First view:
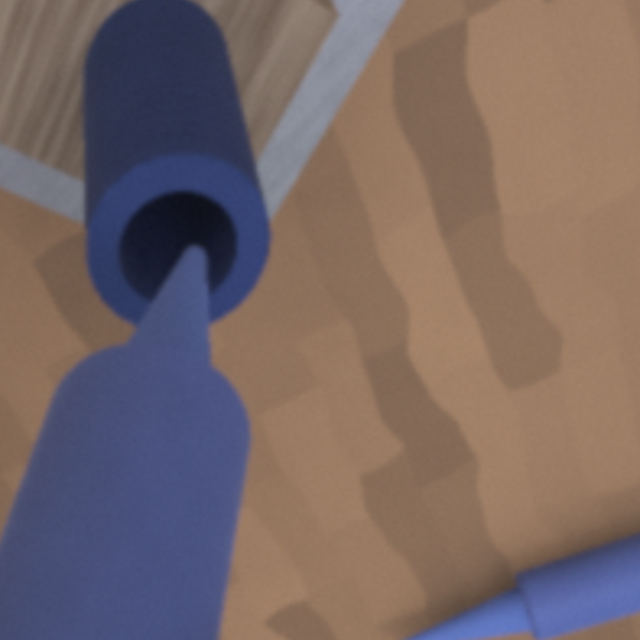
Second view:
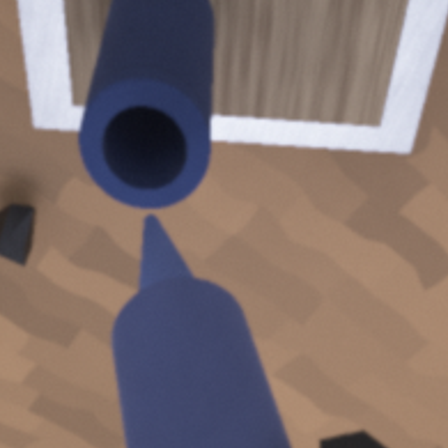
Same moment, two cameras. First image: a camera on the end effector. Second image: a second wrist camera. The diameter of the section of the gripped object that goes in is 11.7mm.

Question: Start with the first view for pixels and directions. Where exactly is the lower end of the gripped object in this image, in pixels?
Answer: (194, 257)
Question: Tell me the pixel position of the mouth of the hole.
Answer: (177, 251)
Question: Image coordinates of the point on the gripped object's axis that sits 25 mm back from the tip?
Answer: (159, 390)
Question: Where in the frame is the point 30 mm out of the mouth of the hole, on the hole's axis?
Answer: (196, 400)
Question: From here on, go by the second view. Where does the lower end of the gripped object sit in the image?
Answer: (150, 221)
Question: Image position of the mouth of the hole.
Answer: (144, 149)
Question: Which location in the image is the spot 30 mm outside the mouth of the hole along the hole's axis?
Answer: (129, 257)
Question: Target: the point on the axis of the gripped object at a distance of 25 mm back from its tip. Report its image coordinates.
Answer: (172, 308)
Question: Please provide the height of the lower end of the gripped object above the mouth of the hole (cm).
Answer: 1.2
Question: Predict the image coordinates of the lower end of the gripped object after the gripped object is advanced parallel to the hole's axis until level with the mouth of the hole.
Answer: (155, 181)
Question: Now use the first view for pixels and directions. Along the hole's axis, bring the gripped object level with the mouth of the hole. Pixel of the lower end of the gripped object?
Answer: (186, 203)
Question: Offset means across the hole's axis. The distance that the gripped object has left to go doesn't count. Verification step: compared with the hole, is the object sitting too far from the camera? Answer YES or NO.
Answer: NO
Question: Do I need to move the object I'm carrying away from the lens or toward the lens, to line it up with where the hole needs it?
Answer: I need to move it away from the lens.
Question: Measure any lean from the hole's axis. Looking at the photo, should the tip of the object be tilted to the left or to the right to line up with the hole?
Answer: To the left.
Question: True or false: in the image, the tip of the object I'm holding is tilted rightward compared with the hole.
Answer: True
